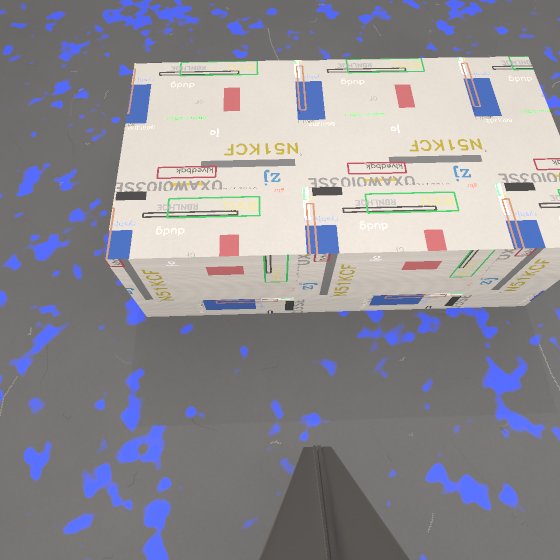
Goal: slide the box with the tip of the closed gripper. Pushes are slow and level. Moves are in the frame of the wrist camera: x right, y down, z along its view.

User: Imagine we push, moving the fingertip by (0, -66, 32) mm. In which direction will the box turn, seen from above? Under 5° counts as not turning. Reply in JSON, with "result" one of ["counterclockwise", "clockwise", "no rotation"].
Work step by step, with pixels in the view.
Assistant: The push goes from (316, 460) to (309, 214).
In the view, it goes mostly up.
The center of mass is at (335, 188). Projected to the push's height, it's at (332, 201).
The push's line passes left of the center of mass.
Pushing up, left of the center of mass, turns it clockwise.
Answer: {"result": "clockwise"}

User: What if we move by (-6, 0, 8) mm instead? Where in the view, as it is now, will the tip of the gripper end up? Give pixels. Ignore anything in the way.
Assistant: (291, 446)

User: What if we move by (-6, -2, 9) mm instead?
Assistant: (291, 439)

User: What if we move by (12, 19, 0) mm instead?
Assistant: (364, 534)
